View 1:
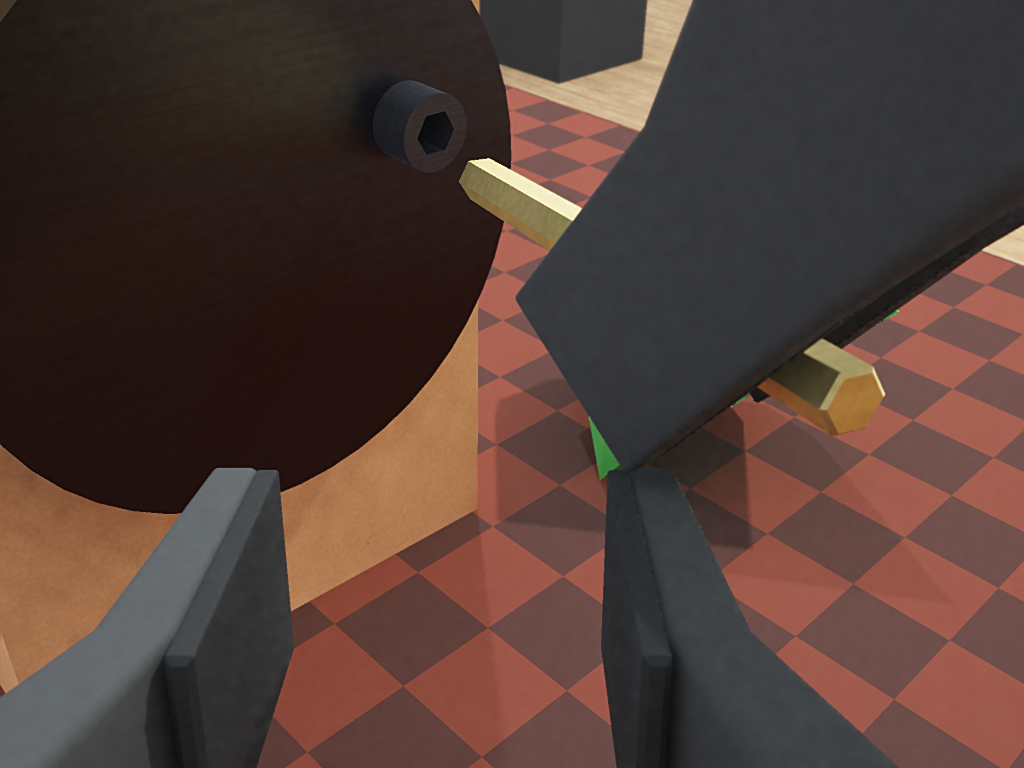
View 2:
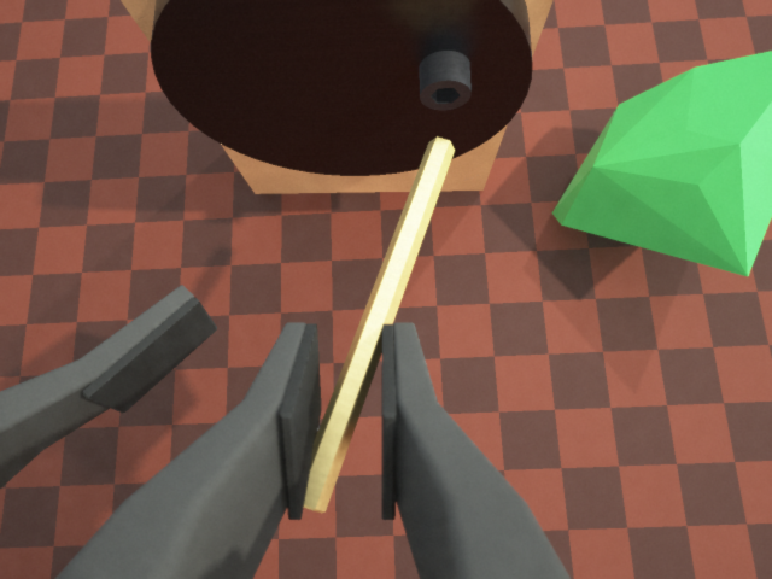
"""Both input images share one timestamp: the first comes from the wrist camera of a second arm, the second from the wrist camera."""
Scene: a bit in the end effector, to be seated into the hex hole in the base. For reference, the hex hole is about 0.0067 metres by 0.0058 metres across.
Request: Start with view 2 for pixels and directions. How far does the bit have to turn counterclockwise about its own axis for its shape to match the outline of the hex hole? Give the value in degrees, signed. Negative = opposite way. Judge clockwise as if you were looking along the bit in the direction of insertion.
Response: +2
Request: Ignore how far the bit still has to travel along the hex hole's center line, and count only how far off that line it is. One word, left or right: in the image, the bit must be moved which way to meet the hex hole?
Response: right
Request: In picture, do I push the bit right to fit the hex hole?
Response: Yes
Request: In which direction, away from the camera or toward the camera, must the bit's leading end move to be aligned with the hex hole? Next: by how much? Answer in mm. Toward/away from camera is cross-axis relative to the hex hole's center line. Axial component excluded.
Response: 3.2 mm toward
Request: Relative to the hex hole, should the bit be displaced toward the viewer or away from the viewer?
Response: Toward the viewer
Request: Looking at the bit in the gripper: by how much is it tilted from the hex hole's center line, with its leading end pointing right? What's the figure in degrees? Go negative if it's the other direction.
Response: +18
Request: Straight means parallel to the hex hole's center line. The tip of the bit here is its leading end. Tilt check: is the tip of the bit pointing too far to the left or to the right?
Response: right
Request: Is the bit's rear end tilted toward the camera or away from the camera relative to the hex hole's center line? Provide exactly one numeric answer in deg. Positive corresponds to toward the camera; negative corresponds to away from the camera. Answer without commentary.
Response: +11
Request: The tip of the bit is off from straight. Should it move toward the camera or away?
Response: toward
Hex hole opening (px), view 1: (435, 133)
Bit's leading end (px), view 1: (478, 178)
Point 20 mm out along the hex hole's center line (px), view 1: (531, 176)
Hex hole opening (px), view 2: (445, 96)
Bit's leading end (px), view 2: (442, 145)
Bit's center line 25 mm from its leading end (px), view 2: (407, 239)
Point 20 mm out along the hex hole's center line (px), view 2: (448, 179)
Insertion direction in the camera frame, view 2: [0.00, -0.97, 0.23]
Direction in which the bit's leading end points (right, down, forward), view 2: [0.33, -0.87, 0.36]
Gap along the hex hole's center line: 10.2 mm
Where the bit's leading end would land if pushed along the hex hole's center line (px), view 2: (441, 104)
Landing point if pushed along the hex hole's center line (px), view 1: (432, 156)
